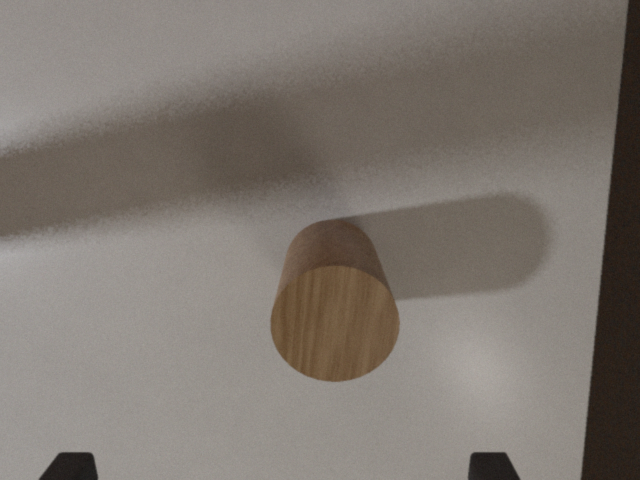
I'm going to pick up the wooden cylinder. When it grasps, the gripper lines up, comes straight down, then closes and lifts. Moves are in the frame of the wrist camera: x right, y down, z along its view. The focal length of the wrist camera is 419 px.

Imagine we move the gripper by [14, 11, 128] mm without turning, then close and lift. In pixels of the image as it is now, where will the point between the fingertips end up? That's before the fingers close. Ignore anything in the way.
[330, 358]

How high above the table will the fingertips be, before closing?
53 mm

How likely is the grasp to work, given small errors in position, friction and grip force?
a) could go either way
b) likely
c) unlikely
c

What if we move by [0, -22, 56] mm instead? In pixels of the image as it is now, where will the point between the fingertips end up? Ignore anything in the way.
[295, 324]

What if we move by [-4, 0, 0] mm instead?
[265, 465]

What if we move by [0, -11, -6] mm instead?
[279, 429]
